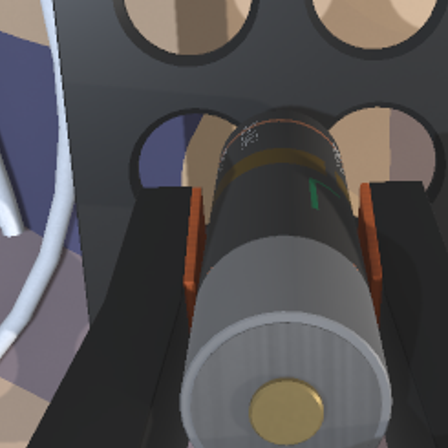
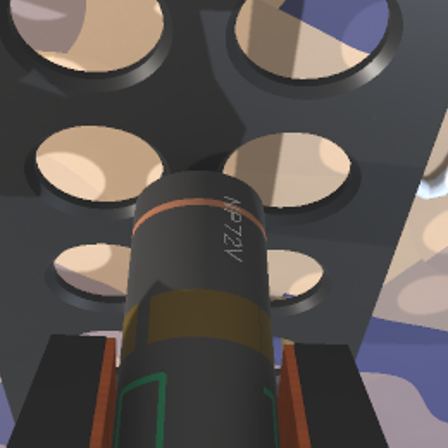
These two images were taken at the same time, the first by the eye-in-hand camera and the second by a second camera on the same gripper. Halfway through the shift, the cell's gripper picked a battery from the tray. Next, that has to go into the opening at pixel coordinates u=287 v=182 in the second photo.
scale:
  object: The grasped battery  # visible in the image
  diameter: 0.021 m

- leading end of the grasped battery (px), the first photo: (280, 168)
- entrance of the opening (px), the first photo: (198, 174)
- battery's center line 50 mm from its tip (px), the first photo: (283, 309)
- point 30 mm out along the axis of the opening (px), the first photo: (182, 244)
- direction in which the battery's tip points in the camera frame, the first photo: [-0.01, -0.33, 0.94]
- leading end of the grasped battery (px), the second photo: (199, 210)
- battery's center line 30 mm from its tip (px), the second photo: (196, 399)
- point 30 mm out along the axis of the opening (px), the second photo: (306, 361)
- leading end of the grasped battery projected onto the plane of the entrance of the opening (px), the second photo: (199, 188)
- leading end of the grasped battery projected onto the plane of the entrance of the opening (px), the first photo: (280, 159)
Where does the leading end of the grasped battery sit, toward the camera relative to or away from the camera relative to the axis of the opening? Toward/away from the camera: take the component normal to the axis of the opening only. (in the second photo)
away
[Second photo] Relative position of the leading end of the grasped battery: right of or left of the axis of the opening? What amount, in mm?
left, 14.7 mm
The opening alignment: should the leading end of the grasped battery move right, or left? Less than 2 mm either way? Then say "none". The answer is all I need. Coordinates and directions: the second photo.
right
